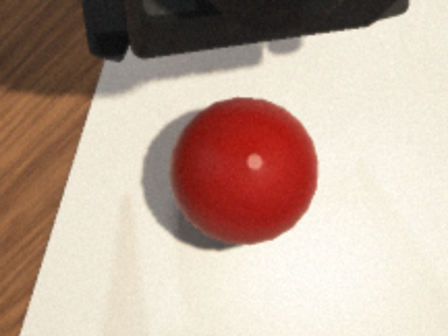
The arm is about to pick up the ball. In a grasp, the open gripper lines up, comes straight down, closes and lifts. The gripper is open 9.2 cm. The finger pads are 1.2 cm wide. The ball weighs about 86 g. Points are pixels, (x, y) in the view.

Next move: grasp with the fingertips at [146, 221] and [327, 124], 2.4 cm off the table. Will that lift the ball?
Yes
